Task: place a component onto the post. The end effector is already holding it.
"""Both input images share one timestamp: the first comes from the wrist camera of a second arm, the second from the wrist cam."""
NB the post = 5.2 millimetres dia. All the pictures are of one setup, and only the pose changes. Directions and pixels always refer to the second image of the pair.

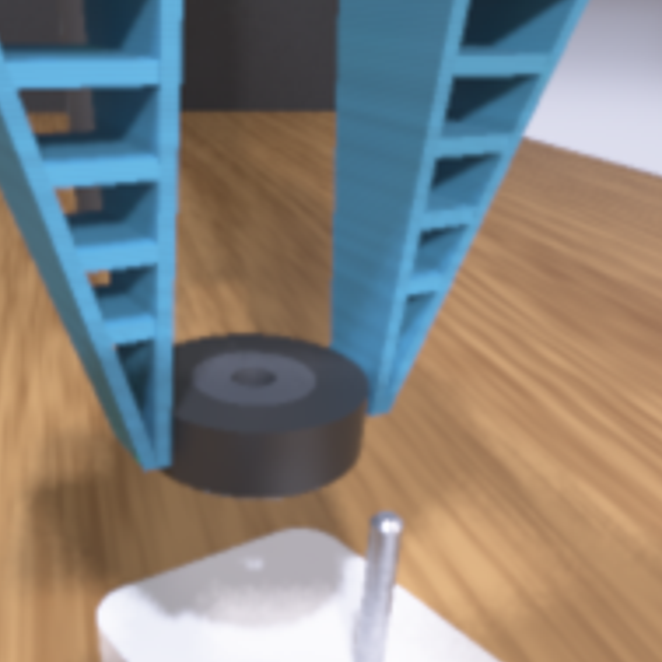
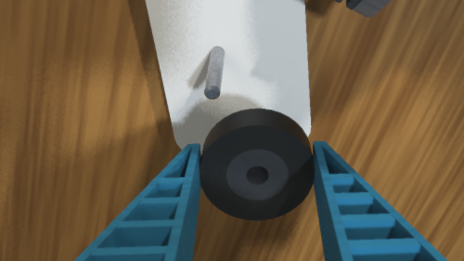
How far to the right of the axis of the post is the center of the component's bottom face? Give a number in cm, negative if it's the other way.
+1.54
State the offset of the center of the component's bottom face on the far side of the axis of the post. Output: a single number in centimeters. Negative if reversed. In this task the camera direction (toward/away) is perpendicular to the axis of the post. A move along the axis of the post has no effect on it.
+1.72
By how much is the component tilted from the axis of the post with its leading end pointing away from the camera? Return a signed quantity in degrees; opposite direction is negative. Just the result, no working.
+2
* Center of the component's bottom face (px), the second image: (257, 155)
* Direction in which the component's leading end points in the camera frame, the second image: [-0.06, -0.46, 0.89]

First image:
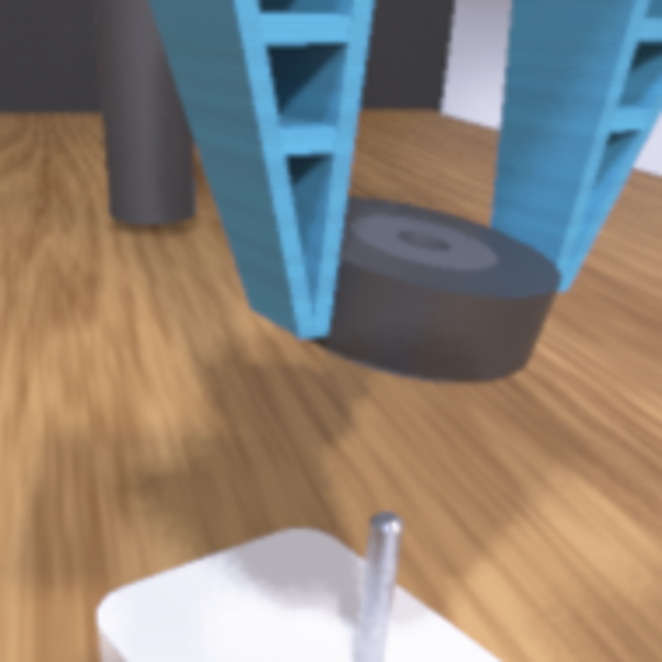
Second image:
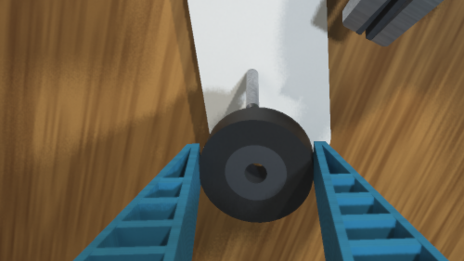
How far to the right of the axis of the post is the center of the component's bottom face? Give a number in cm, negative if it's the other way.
+0.22
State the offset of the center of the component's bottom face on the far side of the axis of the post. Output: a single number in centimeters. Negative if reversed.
-0.01
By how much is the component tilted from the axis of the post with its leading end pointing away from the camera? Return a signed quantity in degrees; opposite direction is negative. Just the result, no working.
+8
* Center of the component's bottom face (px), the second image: (259, 156)
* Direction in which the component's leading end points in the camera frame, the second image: [0.05, -0.35, 0.93]

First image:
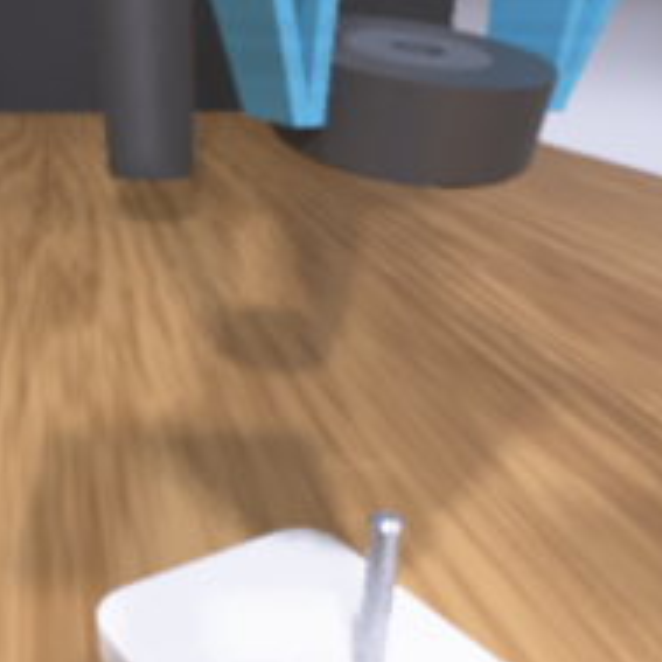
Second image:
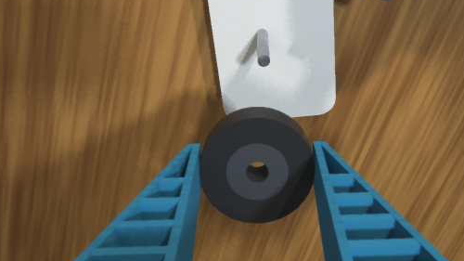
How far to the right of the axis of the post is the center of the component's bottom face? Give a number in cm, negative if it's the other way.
-0.34
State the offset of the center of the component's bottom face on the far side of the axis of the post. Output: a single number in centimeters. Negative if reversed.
+1.09
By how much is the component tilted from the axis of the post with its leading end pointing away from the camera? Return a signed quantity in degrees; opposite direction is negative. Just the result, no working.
+10
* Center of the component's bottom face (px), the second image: (257, 157)
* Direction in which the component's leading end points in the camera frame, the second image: [-0.06, -0.30, 0.95]

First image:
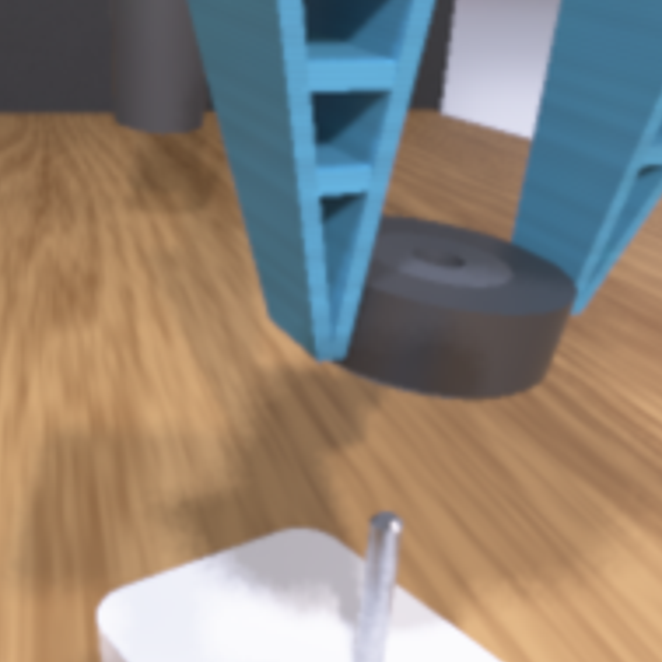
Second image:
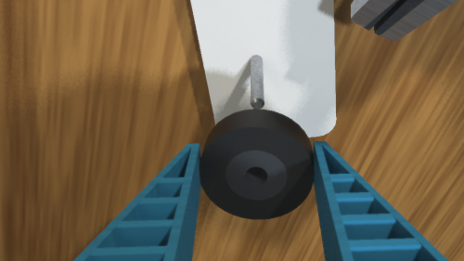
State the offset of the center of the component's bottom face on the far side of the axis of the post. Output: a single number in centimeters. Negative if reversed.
-0.14
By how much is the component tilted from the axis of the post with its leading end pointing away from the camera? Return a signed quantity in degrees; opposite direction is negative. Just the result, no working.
+7
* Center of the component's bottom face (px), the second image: (258, 154)
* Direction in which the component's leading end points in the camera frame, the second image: [0.02, -0.49, 0.87]

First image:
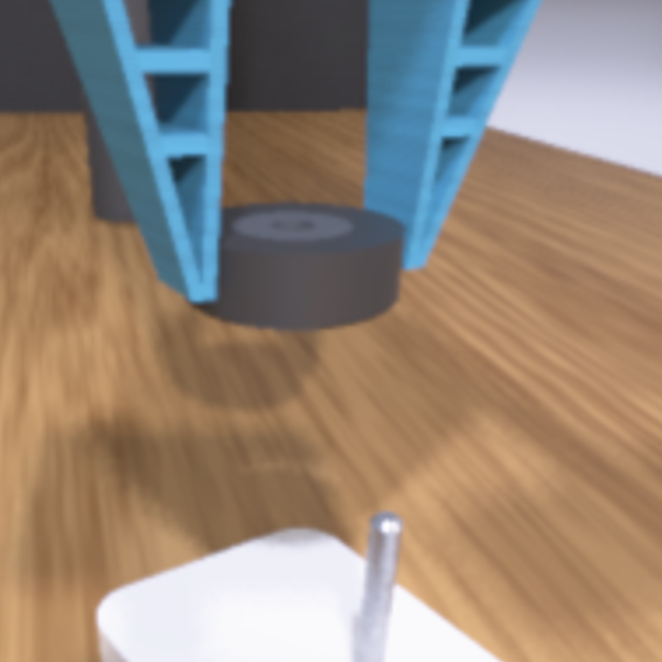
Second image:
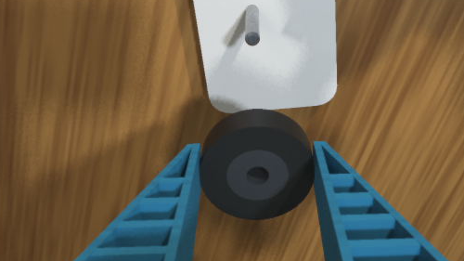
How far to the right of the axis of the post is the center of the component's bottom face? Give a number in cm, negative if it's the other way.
+0.12
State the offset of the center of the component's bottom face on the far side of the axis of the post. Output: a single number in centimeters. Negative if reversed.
+2.91
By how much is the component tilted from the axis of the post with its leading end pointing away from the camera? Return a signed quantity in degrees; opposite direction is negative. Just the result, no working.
-1
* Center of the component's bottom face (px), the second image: (256, 154)
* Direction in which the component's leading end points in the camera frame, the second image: [-0.07, -0.48, 0.87]

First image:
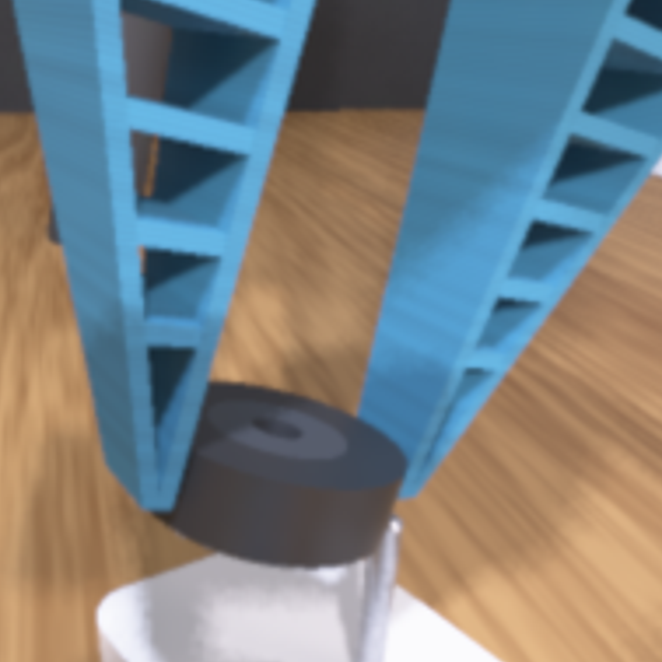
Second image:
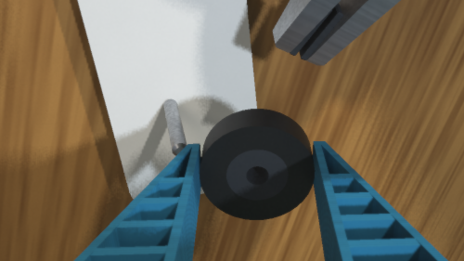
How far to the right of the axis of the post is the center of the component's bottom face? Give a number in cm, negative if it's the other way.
+2.30
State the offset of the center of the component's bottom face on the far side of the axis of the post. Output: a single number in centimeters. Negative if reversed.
+0.45
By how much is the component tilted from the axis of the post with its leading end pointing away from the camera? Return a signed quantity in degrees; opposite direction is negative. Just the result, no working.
+4
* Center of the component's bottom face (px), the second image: (257, 154)
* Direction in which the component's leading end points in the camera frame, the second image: [-0.06, -0.47, 0.88]
